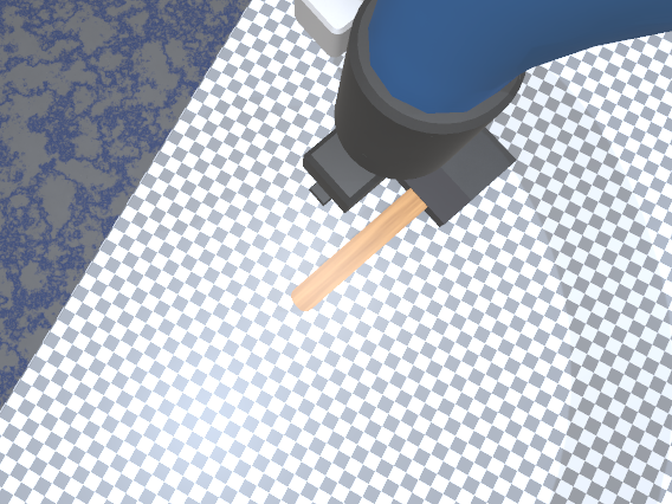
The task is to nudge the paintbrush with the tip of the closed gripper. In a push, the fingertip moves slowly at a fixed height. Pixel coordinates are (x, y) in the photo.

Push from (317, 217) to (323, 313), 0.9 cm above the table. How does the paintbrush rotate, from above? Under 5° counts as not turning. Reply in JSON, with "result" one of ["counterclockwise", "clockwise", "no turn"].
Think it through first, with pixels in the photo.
In the photo, it goes mostly down.
The center of mass is at (416, 199).
The push's line passes left of the center of mass.
Pushing down, left of the center of mass, turns it counterclockwise.
Answer: {"result": "counterclockwise"}
